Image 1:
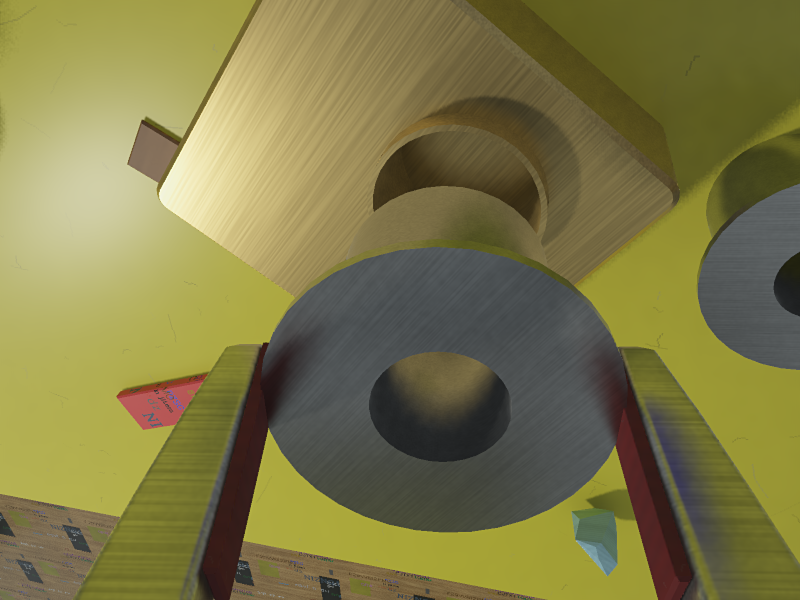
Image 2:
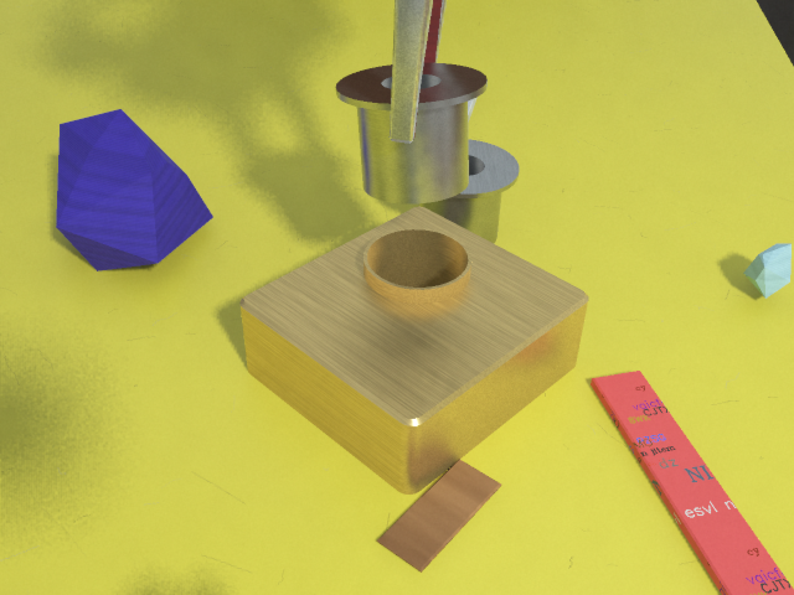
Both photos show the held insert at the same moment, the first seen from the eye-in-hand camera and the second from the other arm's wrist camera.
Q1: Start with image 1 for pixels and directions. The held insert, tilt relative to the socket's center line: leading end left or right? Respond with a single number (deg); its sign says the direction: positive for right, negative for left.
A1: -6
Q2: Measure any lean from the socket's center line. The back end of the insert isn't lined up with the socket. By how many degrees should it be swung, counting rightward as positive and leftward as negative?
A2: -6°
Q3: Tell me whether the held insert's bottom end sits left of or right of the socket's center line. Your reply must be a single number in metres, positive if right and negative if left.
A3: 0.0019
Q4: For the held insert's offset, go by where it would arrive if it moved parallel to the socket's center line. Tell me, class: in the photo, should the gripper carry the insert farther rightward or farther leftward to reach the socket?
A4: It should carry it farther leftward.
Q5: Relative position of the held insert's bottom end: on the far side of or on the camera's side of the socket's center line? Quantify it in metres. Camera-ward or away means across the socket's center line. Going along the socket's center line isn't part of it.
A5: 0.0022 m to the camera's side
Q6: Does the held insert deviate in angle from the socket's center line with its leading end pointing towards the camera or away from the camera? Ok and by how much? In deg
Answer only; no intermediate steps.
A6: 7° away
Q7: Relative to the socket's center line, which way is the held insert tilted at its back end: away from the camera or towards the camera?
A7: Towards
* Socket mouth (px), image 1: [454, 211]
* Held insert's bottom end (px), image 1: [445, 281]
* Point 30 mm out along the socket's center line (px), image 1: [428, 298]
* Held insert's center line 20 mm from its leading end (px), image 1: [442, 351]
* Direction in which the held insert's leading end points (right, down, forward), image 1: [0.08, -0.52, 0.85]
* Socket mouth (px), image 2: [417, 257]
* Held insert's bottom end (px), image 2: [415, 183]
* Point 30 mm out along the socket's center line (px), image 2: [420, 179]
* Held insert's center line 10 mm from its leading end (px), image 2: [414, 153]
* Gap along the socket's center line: 0.0270 m
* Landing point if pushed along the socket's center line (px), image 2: [413, 252]
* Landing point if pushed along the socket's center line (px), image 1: [467, 204]
